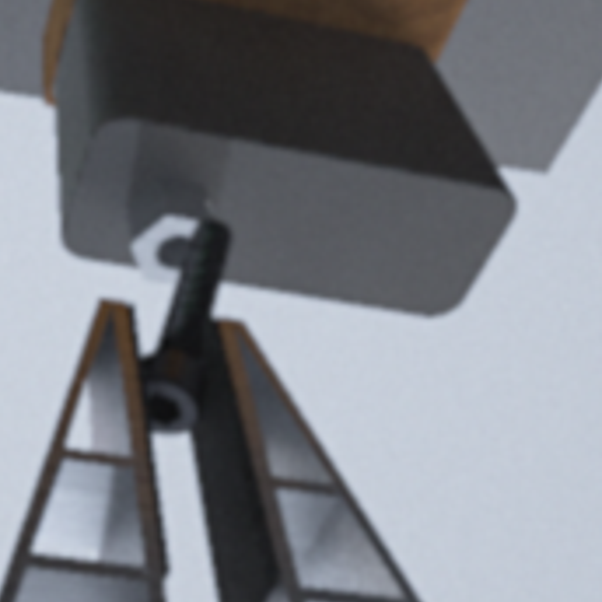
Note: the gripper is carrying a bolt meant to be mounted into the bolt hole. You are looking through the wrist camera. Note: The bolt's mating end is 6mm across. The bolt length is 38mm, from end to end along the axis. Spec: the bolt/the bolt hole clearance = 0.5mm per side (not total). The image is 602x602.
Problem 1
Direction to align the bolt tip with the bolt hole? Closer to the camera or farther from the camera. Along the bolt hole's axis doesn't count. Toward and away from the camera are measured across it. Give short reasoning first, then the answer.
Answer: Tip at (213, 234), bolt hole at (177, 252)
Gap along the axis ≈ 5.4 mm
Pushed straight in, it lands at (207, 212)
Its miss has a component of 34.1 px closer to the camera
Scale that way ≈ 5.24 px/mm
Offset = 34.1 / 5.24 = 6.5 mm
So: Farther
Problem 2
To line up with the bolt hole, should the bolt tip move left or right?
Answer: Left
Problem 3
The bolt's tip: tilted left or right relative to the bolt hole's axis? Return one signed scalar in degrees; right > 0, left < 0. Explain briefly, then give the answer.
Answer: Tip at (213, 234)
30 mm back along its center line: (173, 368)
If it were straight, that would be at (247, 385)
The difference has a component of 68.3 px left
At about 8.27 px/mm, that's 68.3 / 8.27 = 8.3 mm
Its back end leans asin(8.3 / 30) = 16° that way, so its tip points right
So: 16
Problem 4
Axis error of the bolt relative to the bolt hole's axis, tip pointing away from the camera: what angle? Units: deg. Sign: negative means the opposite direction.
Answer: 8
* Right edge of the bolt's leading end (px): (233, 233)
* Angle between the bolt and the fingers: 18°
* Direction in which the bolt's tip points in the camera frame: [0.27, -0.54, 0.80]
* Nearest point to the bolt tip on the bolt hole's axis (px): (181, 275)
